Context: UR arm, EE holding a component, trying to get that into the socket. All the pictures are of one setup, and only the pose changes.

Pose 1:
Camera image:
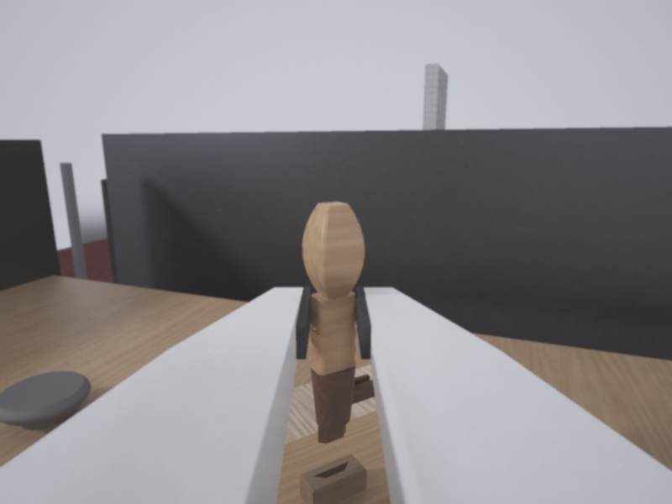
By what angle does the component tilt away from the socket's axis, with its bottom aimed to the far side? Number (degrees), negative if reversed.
0
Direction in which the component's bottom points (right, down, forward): [0.00, 0.97, 0.23]

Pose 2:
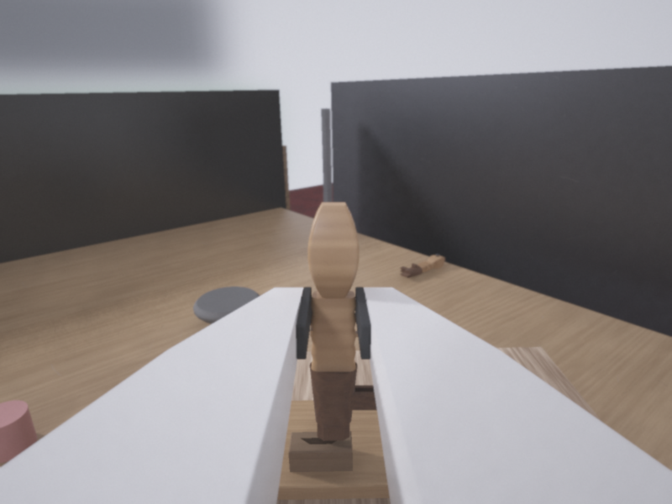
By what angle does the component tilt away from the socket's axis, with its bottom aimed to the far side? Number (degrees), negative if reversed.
-6
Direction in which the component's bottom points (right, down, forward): [0.00, 0.97, 0.23]
